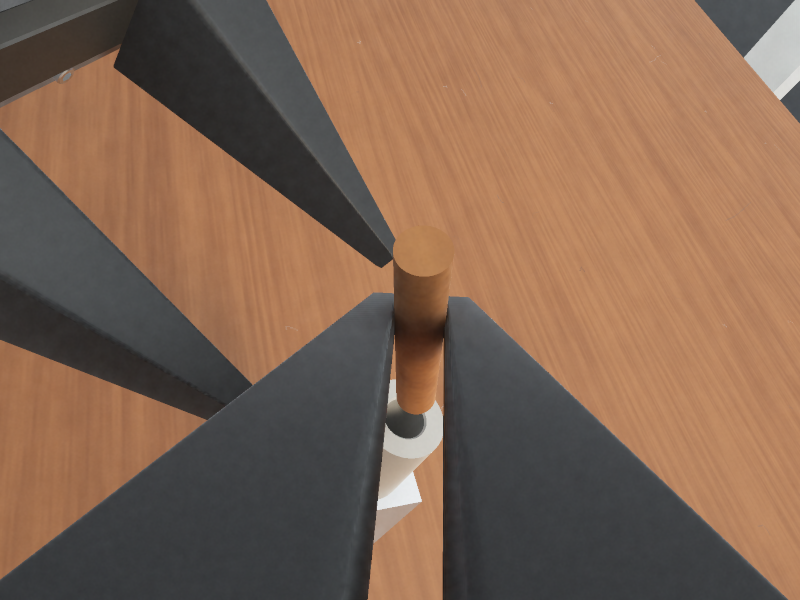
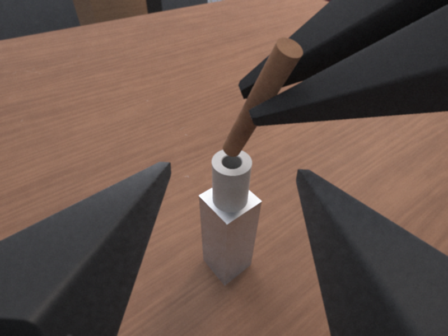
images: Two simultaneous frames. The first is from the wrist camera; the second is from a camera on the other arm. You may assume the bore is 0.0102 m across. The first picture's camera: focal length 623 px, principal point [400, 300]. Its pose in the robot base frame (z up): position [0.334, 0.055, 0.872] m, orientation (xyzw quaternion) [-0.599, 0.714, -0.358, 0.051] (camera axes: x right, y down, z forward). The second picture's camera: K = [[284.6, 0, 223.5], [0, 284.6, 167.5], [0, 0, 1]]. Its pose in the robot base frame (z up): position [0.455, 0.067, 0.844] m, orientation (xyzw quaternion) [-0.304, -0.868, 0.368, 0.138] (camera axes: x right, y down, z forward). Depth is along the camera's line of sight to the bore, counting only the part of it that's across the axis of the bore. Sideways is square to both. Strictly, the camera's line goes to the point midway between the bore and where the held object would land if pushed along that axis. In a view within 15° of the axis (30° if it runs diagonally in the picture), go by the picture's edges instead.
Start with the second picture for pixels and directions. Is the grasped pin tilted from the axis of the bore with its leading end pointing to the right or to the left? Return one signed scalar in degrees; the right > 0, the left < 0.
-16.3
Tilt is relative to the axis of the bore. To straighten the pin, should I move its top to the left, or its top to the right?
Top to the left
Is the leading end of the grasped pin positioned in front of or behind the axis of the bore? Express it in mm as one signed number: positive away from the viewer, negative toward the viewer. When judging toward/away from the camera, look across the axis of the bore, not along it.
-1
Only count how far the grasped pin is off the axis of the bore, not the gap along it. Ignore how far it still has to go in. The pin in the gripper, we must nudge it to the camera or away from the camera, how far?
Away from the camera, 1 mm.
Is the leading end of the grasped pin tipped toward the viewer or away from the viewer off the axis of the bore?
away
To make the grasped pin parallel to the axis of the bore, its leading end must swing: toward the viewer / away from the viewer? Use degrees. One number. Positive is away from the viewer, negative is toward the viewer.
-15.9
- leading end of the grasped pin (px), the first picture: [415, 395]
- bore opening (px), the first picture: [404, 417]
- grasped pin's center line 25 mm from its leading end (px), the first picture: [418, 348]
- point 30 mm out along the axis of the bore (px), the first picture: [458, 352]
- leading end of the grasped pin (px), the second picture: [231, 148]
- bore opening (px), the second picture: [231, 161]
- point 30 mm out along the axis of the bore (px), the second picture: [234, 110]
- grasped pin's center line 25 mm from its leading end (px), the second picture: [250, 116]
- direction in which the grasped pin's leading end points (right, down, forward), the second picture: [-0.28, 0.47, 0.84]
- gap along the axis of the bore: 9 mm
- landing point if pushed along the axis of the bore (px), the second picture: [231, 163]
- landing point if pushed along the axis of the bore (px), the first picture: [401, 413]
